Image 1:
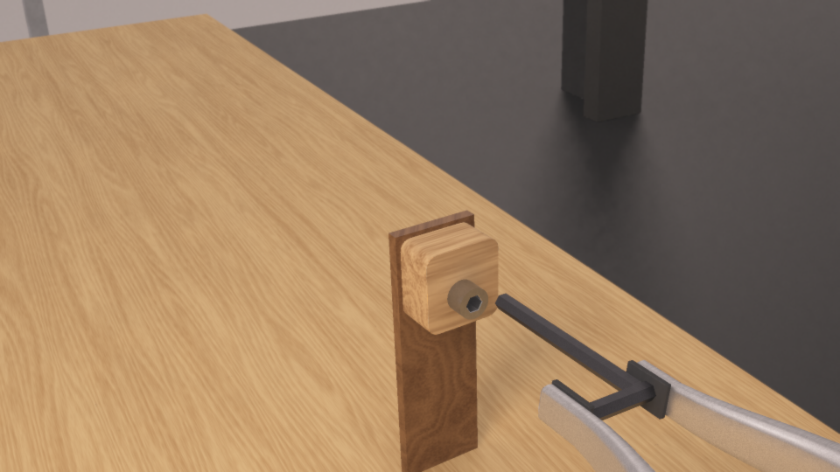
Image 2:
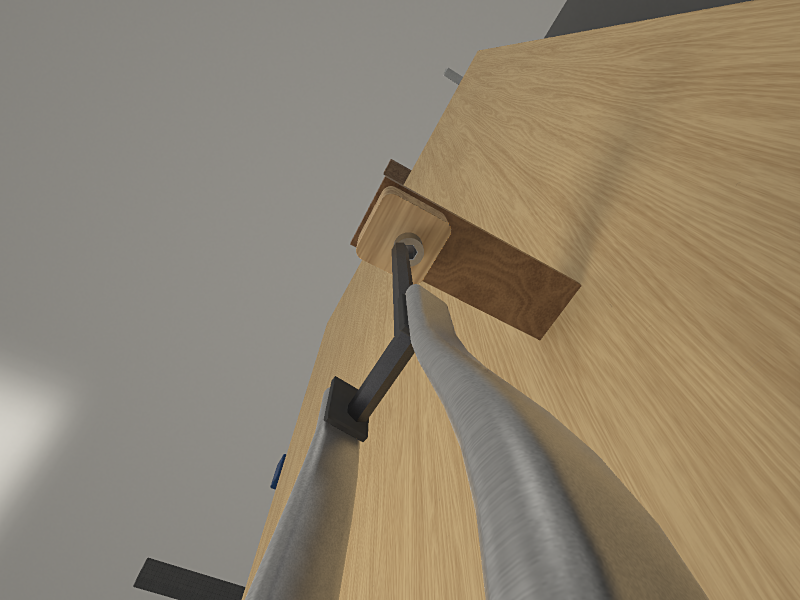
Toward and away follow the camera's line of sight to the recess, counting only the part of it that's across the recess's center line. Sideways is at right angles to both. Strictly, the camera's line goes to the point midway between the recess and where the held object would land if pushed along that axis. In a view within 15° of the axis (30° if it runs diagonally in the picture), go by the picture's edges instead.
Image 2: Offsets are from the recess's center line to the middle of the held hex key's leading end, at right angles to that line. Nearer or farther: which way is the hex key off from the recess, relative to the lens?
Nearer
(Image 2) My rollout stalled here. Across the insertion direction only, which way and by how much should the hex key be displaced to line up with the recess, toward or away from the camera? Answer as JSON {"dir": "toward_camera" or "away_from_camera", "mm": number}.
{"dir": "away_from_camera", "mm": 6.2}
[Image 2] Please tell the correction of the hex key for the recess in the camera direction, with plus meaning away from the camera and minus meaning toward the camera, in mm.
+6.2 mm
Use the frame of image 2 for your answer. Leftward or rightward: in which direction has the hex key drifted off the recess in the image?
Leftward
